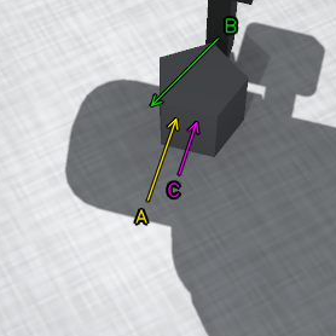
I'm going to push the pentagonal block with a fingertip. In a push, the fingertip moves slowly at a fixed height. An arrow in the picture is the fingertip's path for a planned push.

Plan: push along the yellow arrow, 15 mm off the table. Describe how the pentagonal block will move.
It slides, and turns clockwise by about 5° (seen from above).
